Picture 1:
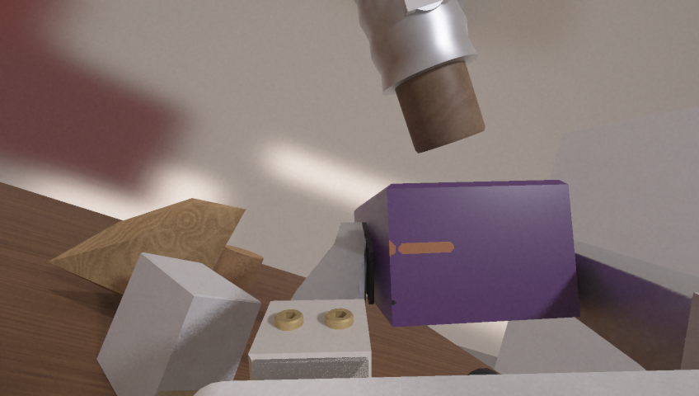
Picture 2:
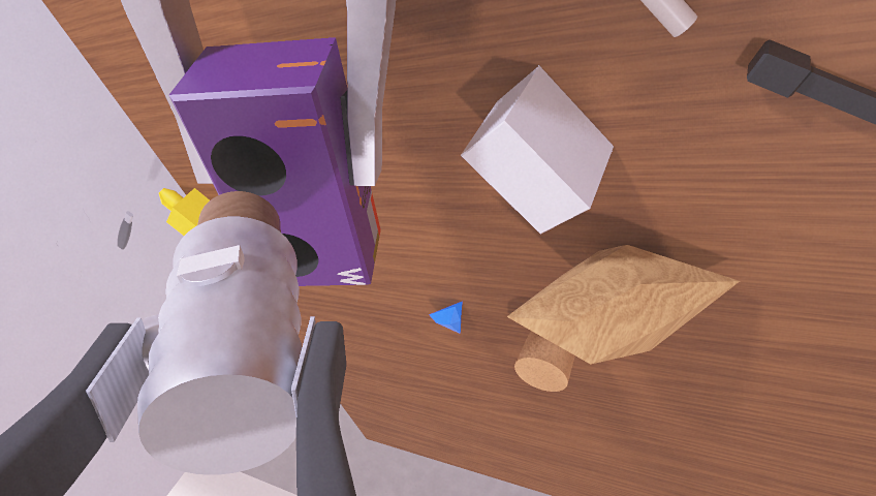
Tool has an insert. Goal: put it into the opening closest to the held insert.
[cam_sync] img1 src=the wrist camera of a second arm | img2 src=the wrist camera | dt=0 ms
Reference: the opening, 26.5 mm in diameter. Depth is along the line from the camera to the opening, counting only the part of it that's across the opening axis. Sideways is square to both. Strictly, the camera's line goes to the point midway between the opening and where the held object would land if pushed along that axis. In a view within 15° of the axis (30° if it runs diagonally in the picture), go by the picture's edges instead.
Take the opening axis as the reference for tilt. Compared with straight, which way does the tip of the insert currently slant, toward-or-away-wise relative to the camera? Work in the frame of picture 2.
Away from the camera
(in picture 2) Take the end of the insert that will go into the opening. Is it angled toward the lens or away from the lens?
Away from the lens
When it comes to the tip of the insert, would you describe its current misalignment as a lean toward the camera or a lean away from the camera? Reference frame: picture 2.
Away
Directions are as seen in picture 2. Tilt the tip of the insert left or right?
Right
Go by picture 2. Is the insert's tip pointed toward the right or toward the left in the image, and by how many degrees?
Toward the left, 9.2°
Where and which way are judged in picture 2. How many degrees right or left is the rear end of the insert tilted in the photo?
9.2° right.
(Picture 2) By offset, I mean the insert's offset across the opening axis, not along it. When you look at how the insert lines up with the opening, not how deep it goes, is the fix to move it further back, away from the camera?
No
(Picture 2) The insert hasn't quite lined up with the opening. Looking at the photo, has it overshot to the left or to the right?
It has overshot to the right.
